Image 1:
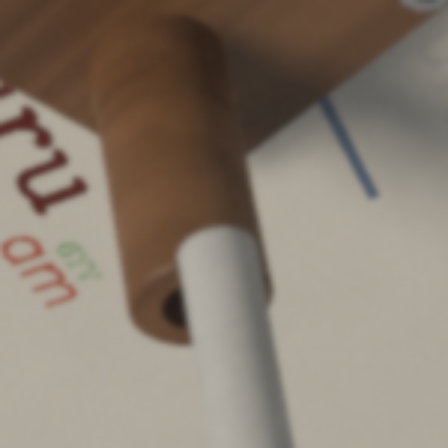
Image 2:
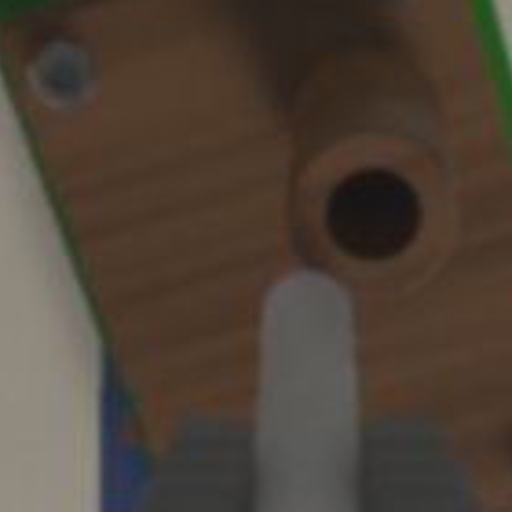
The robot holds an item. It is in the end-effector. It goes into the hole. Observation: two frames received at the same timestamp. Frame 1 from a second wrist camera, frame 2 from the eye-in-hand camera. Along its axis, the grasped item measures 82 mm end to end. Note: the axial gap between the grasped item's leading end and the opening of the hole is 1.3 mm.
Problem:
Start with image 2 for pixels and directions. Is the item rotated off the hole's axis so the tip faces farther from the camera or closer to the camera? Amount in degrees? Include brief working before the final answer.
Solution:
Tip at (307, 313)
30 mm back along its center line: (307, 440)
If it were straight, that would be at (302, 441)
The difference has a component of 0.5 px closer to the camera
At about 12.47 px/mm, that's 0.5 / 12.47 = 0.0 mm
Its rear end leans asin(0.0 / 30) = 0° that way
So: 0°
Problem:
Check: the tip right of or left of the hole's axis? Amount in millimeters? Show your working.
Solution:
Tip at (307, 313), hole at (373, 215)
Gap along the axis ≈ 1.3 mm
Pushed straight in, it lands at (307, 308)
Its miss has a component of 66.7 px left
Scale that way ≈ 11.58 px/mm
Offset = 66.7 / 11.58 = 5.8 mm
So: 5.8 mm left
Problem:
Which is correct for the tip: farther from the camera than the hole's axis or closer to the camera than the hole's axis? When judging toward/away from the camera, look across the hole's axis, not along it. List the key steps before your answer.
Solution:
Image 2: tip at (307, 313), hole at (373, 215)
Image 1: tip at (217, 252), hole at (201, 305)
Let g be the gap along the axis, d the offset away from image 2's camera, and s the offset to the right in image 2
s ≈ -5.8 mm
In image 2 it looks 8.0 mm out along the axis: 0.28 g + 0.96 d + 0.05 s = 8.0
In image 1 it looks -4.6 mm out along the axis: 0.81 g - 0.54 d + 0.21 s = -4.6
Solving: g = 1.3 mm, d = 8.2 mm
So: farther
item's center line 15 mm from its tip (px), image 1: (241, 383)
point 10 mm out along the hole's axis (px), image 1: (217, 387)
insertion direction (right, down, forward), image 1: [-0.17, -0.89, 0.42]
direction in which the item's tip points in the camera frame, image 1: [-0.16, -0.90, 0.41]
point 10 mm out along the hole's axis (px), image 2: (375, 249)
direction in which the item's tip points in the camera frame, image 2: [0.00, -0.41, 0.91]
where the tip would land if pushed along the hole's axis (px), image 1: (215, 241)
